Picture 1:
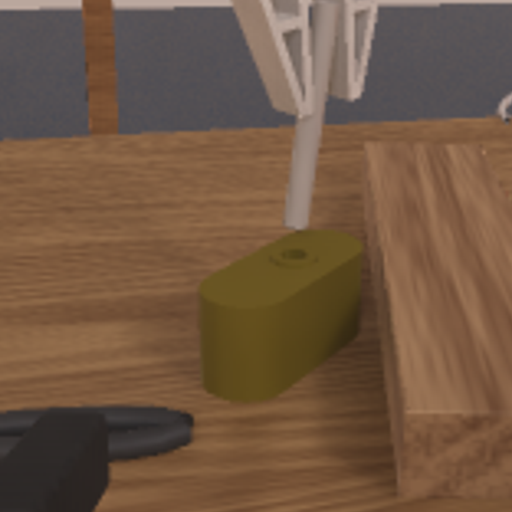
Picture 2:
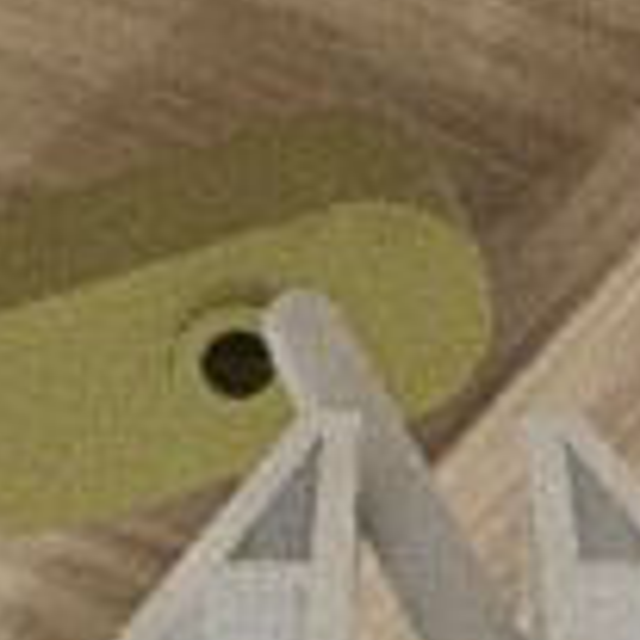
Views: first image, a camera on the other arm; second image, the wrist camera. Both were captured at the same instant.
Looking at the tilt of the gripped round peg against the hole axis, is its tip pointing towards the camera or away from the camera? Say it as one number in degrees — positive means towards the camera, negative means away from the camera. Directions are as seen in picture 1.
4.9
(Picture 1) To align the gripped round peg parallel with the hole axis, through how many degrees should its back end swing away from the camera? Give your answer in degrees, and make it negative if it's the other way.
-4.9
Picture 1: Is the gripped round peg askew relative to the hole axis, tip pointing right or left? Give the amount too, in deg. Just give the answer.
left, 6.7 deg
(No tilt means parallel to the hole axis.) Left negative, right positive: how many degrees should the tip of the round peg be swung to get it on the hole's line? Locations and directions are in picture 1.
6.7°
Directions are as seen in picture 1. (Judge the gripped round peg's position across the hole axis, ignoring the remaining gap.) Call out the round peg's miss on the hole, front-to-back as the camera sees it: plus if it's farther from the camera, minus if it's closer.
+8.4 mm
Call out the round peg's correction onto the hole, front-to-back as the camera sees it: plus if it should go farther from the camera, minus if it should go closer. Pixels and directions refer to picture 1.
-8.4 mm
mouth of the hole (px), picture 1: (293, 254)
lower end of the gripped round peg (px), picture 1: (294, 227)
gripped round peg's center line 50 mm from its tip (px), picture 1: (320, 46)
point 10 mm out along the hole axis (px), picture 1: (294, 219)
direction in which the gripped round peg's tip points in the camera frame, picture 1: [-0.15, 0.95, 0.27]
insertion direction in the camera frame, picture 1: [-0.04, 0.93, 0.36]
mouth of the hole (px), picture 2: (238, 364)
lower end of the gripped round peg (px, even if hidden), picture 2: (298, 320)
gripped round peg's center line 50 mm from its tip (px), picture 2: (453, 608)
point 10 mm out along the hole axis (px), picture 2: (244, 413)
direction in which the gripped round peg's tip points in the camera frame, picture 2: [-0.26, -0.42, 0.87]
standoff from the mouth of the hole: 4.5 mm
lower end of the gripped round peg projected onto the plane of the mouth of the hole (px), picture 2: (294, 300)
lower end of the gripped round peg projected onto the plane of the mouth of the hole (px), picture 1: (294, 242)
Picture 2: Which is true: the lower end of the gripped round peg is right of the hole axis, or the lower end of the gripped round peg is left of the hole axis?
right
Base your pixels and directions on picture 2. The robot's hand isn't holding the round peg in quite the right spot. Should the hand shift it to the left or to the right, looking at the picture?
It should shift it to the left.
